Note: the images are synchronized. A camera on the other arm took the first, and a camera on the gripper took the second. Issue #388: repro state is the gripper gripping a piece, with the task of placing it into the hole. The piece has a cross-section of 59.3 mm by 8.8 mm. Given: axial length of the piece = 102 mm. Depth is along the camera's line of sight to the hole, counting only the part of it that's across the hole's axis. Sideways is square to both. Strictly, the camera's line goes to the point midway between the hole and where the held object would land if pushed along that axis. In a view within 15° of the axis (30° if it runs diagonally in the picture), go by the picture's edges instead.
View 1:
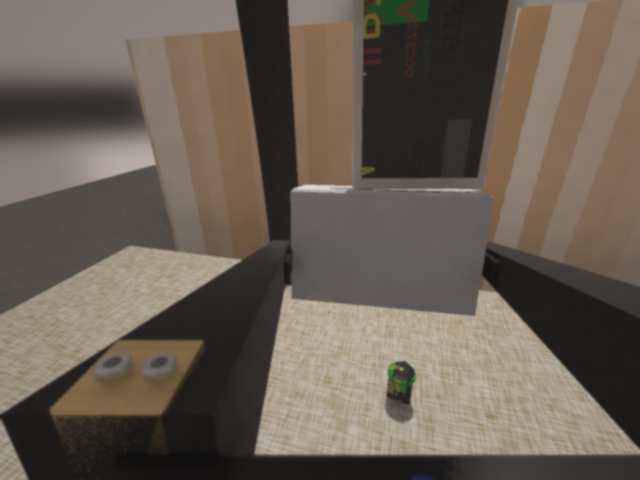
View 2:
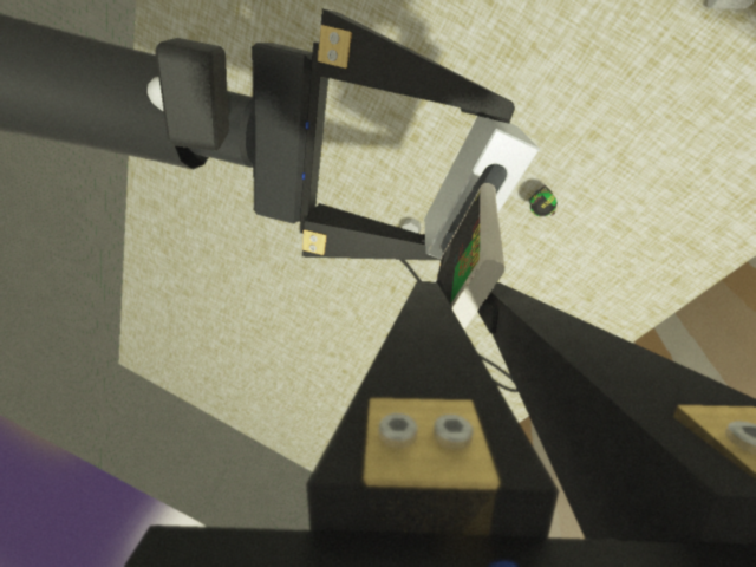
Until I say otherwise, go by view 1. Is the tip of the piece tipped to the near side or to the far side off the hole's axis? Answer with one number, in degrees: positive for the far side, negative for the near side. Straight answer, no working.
11
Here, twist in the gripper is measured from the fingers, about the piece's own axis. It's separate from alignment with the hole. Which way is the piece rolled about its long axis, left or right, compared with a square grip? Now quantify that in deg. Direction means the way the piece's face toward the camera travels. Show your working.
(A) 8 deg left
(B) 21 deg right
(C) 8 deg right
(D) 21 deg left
Across its tip, its midline runs from (352, 186) to (482, 186)
Square in the fingers, that would run from (355, 192) to (471, 181)
So it's rolled about 21° left
Answer: D
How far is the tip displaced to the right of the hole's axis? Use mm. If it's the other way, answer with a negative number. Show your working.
Tip at (415, 186), hole at (396, 189)
Gap along the axis ≈ 1.6 mm
Pushed straight in, it lands at (415, 190)
Its miss has a component of 18.6 px right
Scale that way ≈ 2.19 px/mm
Offset = 18.6 / 2.19 = 8.5 mm
Answer: 8.5
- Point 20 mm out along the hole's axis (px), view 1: (400, 145)
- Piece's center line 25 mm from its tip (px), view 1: (420, 130)
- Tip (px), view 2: (466, 226)
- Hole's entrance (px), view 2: (471, 213)
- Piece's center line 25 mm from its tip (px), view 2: (464, 242)
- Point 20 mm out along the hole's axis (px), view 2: (476, 228)
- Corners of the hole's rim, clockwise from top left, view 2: (489, 160), (511, 170), (456, 257), (437, 250)
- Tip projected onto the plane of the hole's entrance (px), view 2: (465, 225)
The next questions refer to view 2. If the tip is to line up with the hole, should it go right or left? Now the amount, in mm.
5.4 mm right
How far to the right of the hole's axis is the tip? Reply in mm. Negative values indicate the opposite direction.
-5.4
